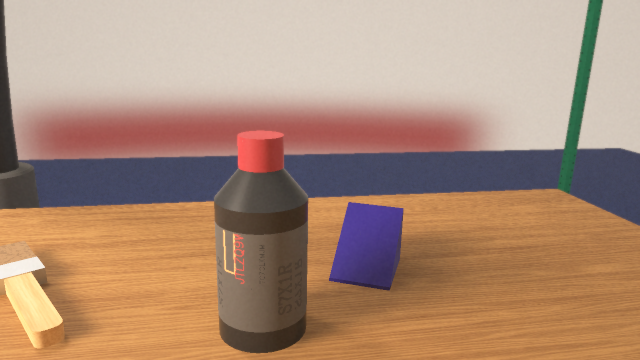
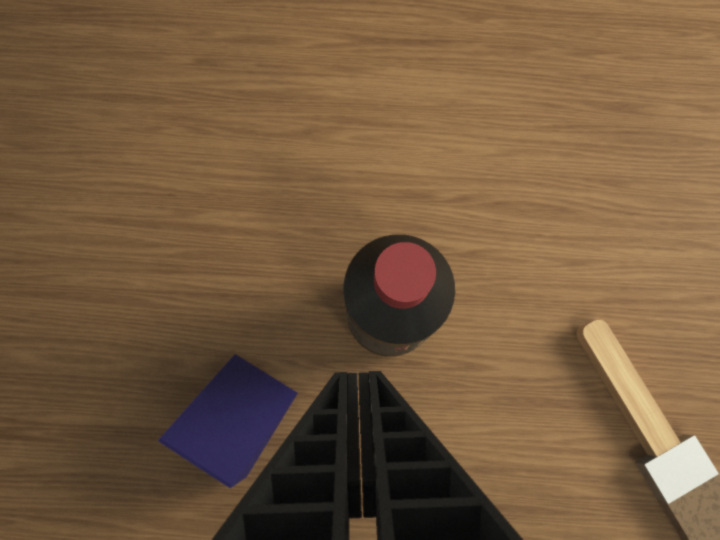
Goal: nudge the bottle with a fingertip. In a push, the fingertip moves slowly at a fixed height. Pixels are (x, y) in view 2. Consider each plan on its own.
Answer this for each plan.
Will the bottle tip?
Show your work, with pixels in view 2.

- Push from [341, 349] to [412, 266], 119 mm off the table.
Center of mass: [394, 300]
The push is 119 mm up, and the edge of the base is 29 mm past the center of mass.
Tipping takes table friction over about 0.2, and most tables have more.
Answer: Yes.

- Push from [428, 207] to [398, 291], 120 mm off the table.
Center of mass: [394, 300]
The push is 120 mm up, and the edge of the base is 29 mm past the center of mass.
Tipping takes table friction over about 0.2, and most tables have more.
Answer: Yes.

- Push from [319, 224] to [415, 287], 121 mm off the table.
Center of mass: [394, 300]
The push is 121 mm up, and the edge of the base is 29 mm past the center of mass.
Tipping takes table friction over about 0.2, and most tables have more.
Answer: Yes.

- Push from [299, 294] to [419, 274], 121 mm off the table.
Center of mass: [394, 300]
The push is 121 mm up, and the edge of the base is 29 mm past the center of mass.
Tipping takes table friction over about 0.2, and most tables have more.
Answer: Yes.
